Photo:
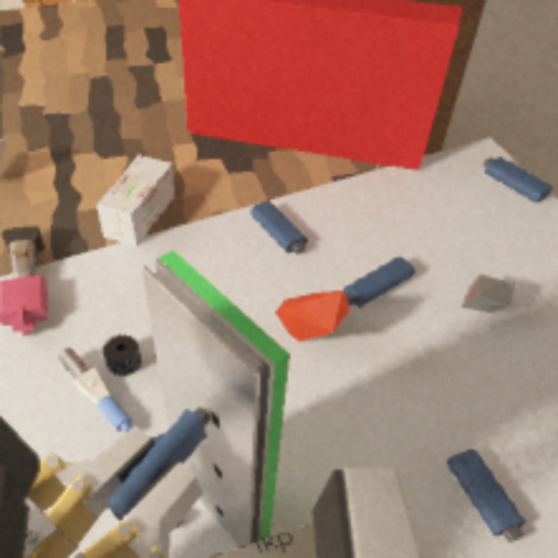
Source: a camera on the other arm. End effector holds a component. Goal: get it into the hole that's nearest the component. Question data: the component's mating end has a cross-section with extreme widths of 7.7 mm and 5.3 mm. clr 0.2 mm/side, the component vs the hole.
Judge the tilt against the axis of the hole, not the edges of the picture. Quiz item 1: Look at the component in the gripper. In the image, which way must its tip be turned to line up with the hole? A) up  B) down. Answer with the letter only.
B

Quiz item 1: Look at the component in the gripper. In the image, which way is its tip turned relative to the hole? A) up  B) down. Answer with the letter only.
A

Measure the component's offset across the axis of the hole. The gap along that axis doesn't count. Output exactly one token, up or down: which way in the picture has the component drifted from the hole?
up

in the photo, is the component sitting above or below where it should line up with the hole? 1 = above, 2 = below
1
